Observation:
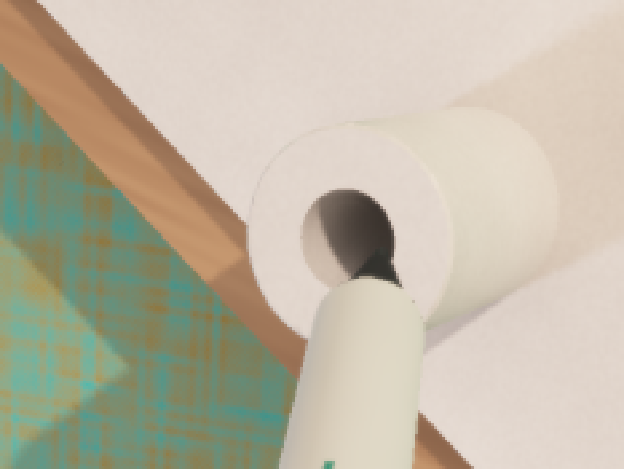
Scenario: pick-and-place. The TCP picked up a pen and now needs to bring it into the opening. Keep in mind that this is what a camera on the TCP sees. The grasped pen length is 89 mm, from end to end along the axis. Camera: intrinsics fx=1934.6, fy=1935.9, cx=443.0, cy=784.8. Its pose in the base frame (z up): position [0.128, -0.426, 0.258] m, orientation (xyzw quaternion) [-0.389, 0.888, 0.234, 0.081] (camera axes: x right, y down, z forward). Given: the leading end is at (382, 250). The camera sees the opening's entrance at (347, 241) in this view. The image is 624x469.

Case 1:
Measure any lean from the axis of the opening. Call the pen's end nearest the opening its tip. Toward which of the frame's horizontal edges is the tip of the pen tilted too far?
Toward the top edge
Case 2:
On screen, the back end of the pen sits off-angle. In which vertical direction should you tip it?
Up
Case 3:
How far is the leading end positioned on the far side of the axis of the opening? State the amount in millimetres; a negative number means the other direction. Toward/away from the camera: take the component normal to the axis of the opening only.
-8.9
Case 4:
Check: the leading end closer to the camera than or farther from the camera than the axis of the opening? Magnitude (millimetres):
8.9 mm closer
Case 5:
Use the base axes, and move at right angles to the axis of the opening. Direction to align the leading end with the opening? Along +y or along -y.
+y
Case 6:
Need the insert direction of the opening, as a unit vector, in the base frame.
[0.00, 0.00, -1.00]
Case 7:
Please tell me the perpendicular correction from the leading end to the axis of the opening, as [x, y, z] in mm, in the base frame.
[6.0, 6.9, 0.0]
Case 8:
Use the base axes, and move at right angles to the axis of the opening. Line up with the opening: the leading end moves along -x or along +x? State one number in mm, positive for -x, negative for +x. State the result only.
-6.0
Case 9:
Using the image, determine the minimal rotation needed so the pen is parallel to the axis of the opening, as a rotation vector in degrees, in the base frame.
[-4, 20, 0]
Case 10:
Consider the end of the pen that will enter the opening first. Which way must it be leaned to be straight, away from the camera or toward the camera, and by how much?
Toward the camera, 13°
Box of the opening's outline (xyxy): [300, 189, 394, 292]
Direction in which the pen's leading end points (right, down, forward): [0.03, -0.55, 0.84]
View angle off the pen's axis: 18°
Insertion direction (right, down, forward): [0.33, -0.35, 0.88]
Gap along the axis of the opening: 13.7 mm
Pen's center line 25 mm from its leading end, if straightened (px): (279, 282)
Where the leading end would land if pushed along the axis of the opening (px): (428, 236)
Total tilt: 21°
